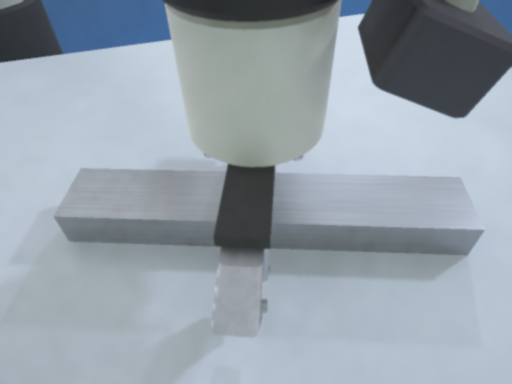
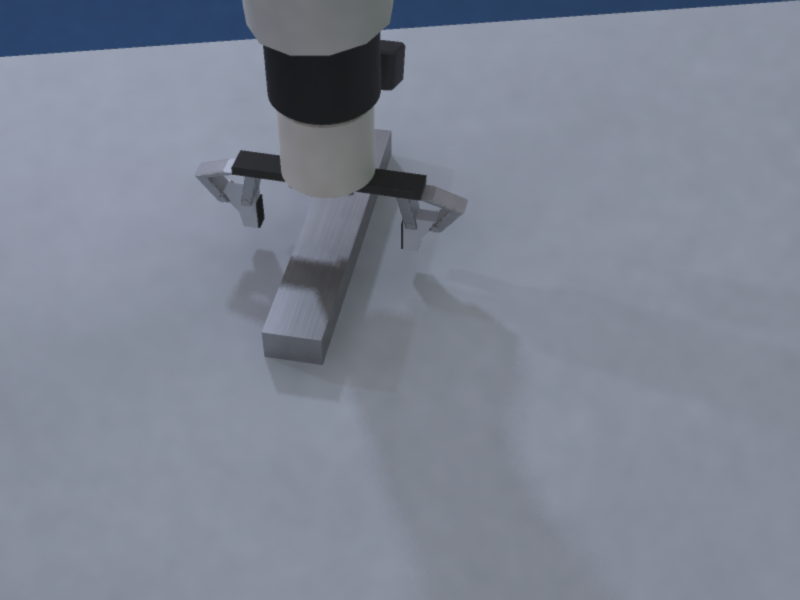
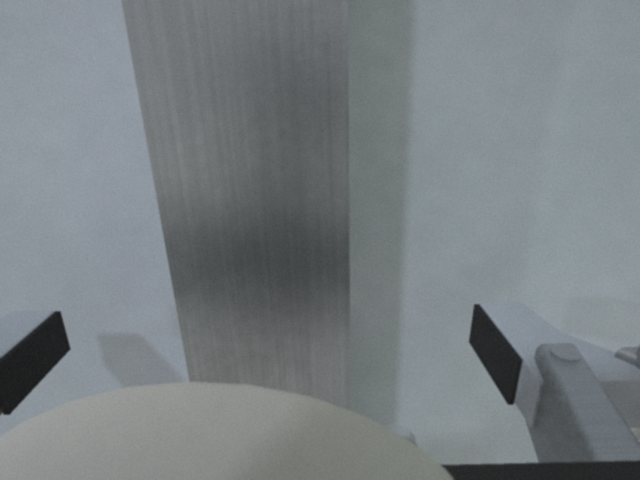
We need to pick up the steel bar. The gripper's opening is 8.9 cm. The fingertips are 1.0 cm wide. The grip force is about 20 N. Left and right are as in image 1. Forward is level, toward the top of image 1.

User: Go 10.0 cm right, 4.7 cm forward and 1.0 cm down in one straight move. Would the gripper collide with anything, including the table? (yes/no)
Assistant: yes
